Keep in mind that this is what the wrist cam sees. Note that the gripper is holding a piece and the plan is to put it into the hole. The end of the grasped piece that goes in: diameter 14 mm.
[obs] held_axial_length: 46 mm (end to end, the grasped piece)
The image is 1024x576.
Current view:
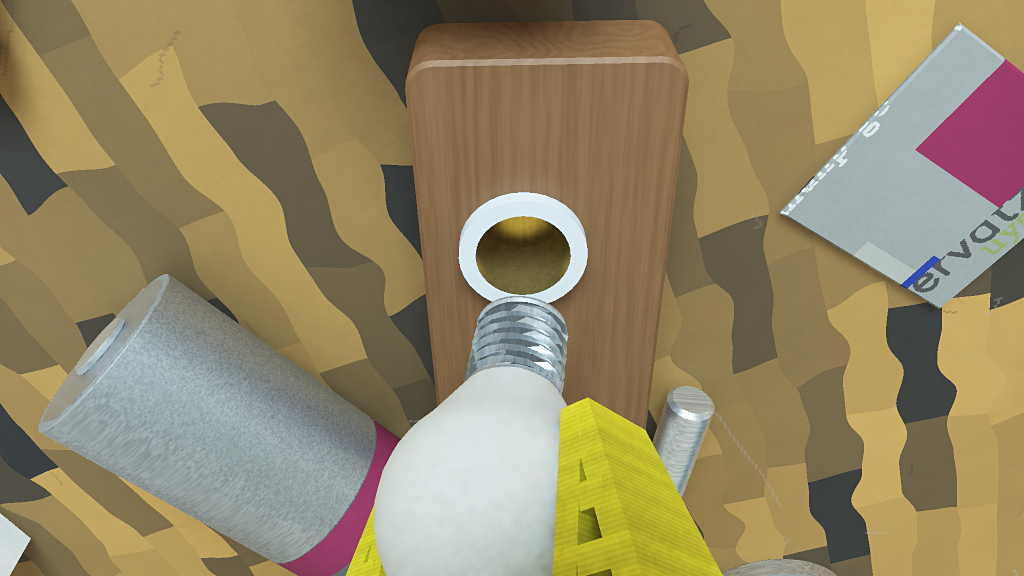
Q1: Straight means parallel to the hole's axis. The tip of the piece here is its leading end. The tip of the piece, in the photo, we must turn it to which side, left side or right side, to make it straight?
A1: left
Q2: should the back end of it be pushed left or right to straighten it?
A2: right
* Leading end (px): [522, 325]
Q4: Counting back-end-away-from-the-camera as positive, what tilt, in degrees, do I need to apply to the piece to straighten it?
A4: -7.5 degrees
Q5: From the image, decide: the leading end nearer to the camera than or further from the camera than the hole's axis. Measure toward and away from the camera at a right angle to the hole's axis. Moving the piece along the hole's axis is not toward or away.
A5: Further
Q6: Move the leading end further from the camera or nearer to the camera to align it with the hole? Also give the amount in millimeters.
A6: Nearer, 5.5 mm
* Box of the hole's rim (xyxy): [475, 216, 570, 294]
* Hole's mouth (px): [523, 256]
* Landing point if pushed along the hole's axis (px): [521, 285]
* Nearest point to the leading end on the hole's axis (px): [524, 296]
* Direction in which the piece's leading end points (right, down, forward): [0.12, -0.69, 0.71]
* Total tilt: 10.6°
